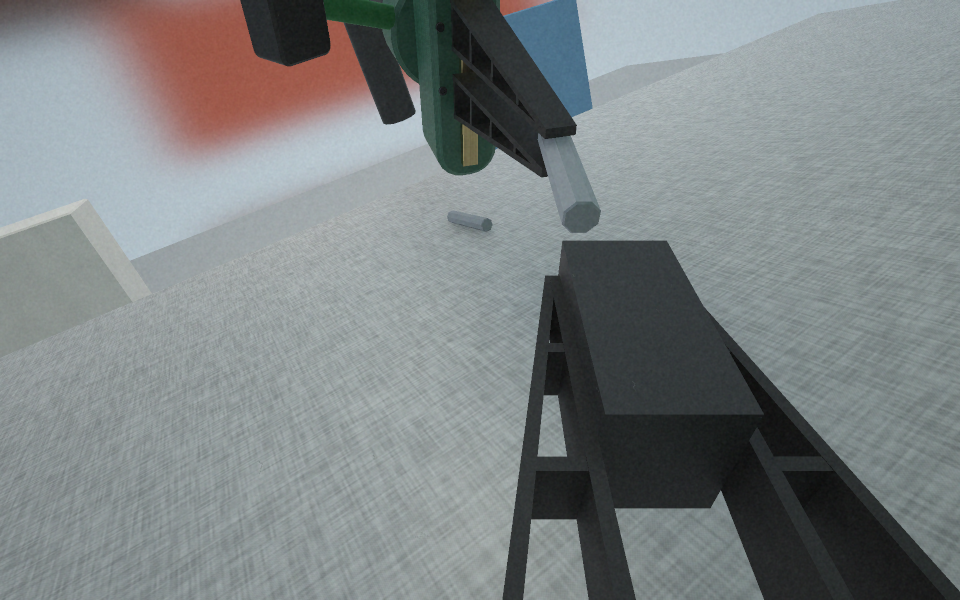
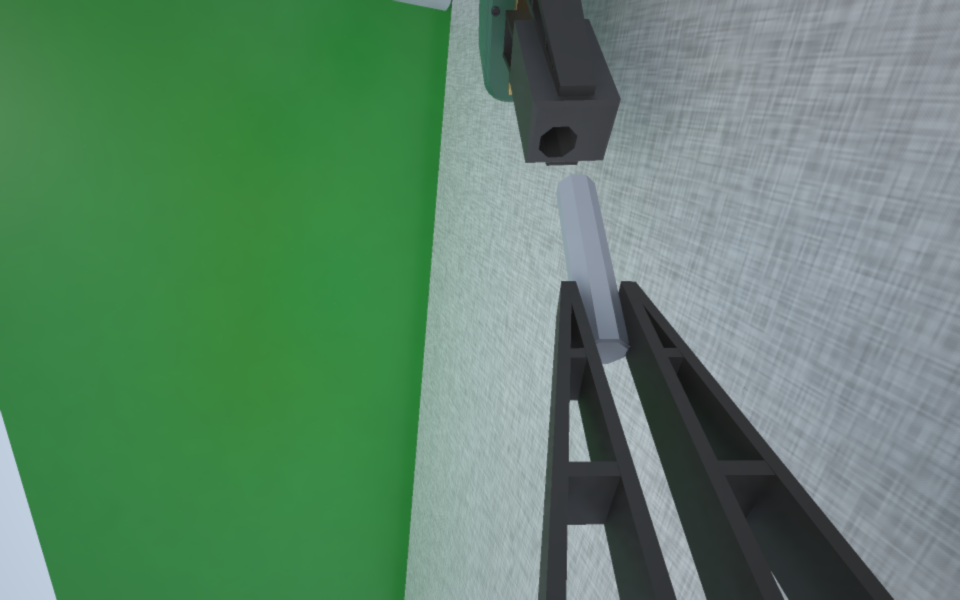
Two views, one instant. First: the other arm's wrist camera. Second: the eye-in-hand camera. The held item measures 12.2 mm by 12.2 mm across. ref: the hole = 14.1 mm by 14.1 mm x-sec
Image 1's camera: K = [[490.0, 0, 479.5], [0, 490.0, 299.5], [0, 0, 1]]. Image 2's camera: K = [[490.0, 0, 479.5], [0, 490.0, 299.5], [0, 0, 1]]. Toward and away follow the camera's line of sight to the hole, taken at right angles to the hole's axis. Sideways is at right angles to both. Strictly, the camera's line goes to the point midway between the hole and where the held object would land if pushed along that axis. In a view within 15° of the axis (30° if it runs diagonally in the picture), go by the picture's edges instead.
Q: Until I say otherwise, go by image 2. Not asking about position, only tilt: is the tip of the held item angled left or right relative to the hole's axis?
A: Right

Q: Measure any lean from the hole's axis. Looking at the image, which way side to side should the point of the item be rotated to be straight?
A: Left

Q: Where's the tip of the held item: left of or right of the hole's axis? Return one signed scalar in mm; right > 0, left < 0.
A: 1.8

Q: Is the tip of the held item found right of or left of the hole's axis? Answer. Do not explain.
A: Right

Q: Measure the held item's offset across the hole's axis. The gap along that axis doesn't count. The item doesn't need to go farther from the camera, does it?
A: Yes, it does.

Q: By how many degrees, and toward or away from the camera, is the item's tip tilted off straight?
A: 4 degrees, away from the camera.
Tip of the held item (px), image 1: (581, 218)
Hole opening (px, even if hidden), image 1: (617, 271)
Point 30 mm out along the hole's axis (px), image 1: (597, 218)
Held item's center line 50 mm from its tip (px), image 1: (557, 149)
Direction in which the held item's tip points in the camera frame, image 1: [0.04, 0.68, -0.73]
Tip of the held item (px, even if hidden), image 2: (575, 187)
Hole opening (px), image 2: (557, 142)
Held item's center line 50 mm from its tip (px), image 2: (596, 307)
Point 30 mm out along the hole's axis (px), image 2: (572, 198)
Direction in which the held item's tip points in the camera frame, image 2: [0.00, -0.80, 0.59]
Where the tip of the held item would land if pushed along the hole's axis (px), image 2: (560, 131)
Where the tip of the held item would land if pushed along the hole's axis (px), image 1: (599, 271)
